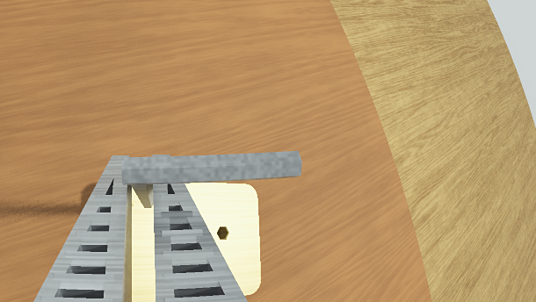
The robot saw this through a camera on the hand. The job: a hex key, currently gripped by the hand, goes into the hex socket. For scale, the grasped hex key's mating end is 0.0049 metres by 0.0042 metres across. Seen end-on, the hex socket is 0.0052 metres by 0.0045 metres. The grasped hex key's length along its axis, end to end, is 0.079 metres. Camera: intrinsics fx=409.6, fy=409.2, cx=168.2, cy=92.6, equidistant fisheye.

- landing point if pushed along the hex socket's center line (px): (140, 203)
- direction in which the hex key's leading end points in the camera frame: [-0.03, 0.33, 0.94]
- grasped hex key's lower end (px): (147, 202)

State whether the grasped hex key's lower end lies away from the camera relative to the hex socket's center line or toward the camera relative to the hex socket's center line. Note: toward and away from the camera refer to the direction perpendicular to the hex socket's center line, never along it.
toward

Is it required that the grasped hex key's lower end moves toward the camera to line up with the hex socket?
no

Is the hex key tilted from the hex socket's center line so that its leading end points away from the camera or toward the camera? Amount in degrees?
away, 24 degrees

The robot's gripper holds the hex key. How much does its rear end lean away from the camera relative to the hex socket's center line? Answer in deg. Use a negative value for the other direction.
-24
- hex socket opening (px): (223, 232)
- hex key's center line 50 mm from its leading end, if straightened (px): (227, 181)
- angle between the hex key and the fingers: 58 degrees
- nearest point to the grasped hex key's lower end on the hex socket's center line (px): (233, 232)
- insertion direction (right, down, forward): [-0.43, 0.33, 0.84]
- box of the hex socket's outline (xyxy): [217, 227, 228, 238]
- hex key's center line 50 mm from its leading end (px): (143, 187)
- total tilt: 24 degrees
